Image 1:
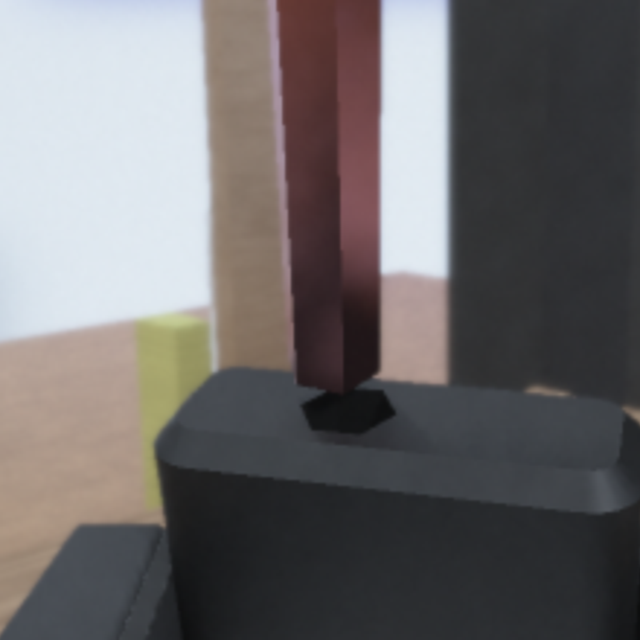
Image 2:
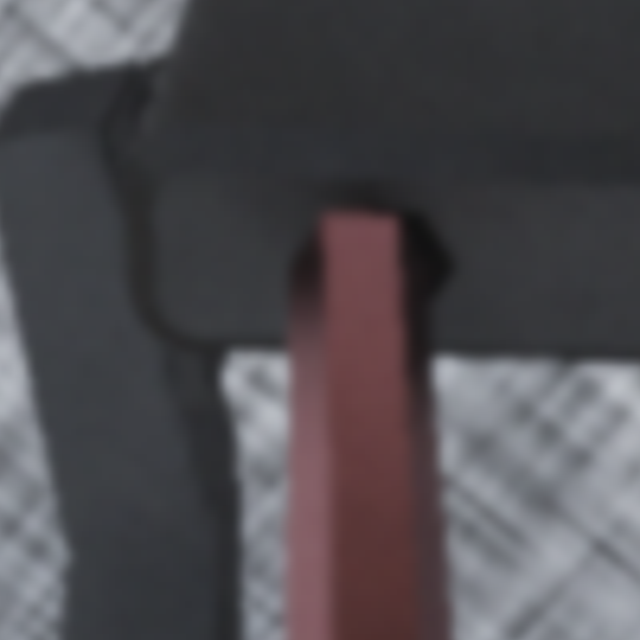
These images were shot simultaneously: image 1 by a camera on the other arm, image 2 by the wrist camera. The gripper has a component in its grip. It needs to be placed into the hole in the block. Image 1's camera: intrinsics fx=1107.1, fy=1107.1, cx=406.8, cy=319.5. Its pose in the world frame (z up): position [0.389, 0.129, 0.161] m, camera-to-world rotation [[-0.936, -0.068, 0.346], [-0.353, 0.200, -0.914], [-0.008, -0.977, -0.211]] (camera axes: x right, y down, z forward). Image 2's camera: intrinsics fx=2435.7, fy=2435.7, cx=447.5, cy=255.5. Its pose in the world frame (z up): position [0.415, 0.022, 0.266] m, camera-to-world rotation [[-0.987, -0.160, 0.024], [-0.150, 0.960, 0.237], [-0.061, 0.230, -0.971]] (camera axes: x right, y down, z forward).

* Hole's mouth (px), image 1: (348, 409)
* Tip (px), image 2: (357, 265)
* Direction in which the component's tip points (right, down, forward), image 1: [-0.02, 0.82, 0.58]
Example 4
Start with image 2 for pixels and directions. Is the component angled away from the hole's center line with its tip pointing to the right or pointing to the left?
Left
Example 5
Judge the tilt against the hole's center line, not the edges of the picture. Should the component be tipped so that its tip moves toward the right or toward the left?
Its tip should move toward the right.
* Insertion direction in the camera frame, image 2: [0.03, -0.45, 0.89]
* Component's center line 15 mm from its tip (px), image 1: (329, 192)
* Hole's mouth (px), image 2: (387, 264)
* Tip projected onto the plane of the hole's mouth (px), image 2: (361, 240)
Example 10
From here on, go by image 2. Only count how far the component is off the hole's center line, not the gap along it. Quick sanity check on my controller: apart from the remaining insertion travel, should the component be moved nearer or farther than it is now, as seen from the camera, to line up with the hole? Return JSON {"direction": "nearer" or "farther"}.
{"direction": "farther"}
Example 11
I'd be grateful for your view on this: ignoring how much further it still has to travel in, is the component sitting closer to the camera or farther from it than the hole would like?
closer
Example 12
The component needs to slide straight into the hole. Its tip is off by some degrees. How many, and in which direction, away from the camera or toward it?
8 degrees, toward the camera.
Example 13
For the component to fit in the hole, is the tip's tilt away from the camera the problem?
No
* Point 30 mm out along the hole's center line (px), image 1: (323, 11)
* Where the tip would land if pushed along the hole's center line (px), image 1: (336, 398)
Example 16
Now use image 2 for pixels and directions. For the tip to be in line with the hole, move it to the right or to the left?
Right
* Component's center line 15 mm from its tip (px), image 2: (364, 446)
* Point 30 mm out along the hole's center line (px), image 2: (350, 575)
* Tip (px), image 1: (333, 364)
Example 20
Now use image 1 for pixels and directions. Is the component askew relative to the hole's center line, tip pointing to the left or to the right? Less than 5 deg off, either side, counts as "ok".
ok
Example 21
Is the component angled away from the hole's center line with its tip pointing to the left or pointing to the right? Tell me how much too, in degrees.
2 deg left
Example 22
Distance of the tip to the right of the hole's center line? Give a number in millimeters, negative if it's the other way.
-0.9
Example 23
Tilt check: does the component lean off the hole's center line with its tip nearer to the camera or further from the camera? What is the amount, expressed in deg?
10 deg further
